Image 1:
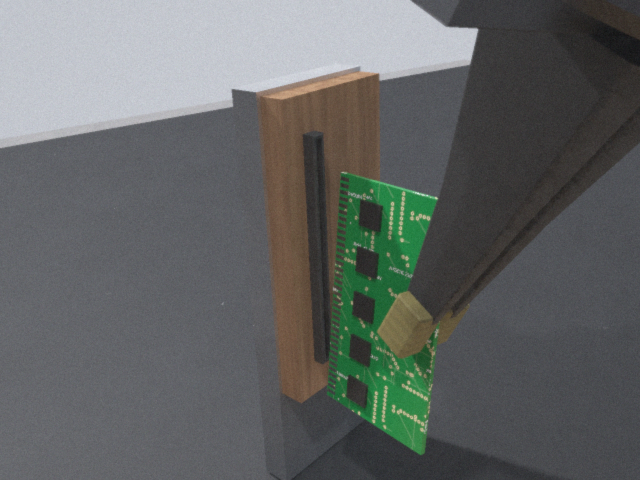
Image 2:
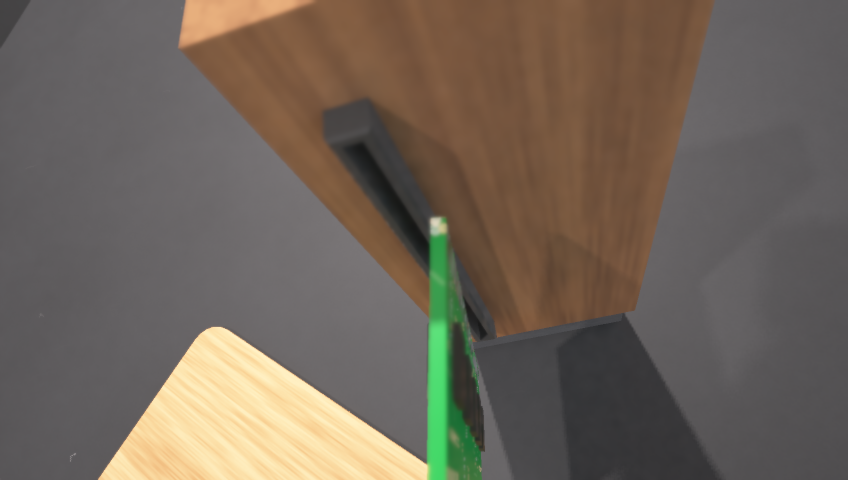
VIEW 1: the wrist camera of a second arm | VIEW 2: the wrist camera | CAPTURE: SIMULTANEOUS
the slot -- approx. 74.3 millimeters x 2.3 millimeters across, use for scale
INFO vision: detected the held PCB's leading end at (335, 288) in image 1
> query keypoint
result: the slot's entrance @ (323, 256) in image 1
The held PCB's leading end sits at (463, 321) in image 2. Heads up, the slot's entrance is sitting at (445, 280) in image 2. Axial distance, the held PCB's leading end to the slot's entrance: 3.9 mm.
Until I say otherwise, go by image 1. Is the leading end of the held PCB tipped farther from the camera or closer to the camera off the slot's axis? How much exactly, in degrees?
farther, 7°

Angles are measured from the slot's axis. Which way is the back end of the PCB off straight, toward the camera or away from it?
Toward the camera, by 7°.

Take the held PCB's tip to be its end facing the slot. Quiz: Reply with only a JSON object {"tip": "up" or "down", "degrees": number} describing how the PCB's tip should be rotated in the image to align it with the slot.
{"tip": "down", "degrees": 3}

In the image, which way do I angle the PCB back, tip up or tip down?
Tip down

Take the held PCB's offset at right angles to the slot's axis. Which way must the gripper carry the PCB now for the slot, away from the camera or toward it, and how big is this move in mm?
Toward the camera, 5.7 mm.

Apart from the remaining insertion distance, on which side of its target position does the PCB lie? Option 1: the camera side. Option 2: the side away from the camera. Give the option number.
2

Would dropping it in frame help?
No

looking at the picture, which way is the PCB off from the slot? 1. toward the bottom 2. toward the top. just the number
1

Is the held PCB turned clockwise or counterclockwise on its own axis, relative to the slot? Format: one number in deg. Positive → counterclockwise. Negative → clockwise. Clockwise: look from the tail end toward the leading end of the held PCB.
-8

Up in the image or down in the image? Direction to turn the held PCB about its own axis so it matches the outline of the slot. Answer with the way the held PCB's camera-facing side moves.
down
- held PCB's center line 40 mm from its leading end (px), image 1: (435, 335)
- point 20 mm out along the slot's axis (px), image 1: (376, 274)
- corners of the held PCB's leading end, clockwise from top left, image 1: (339, 177), (343, 176), (330, 388), (326, 390)
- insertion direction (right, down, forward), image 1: [-0.74, -0.24, 0.63]
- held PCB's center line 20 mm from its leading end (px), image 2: (465, 447)
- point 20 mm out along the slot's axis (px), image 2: (464, 411)
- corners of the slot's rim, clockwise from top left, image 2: (345, 152), (366, 146), (490, 337), (480, 339)
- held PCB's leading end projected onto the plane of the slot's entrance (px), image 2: (460, 300)
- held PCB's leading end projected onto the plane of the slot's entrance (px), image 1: (325, 285)

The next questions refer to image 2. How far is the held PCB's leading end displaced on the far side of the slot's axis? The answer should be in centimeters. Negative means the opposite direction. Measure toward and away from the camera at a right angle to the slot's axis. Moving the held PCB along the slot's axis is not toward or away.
0.98

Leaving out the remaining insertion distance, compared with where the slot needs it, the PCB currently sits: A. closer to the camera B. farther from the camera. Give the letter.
B
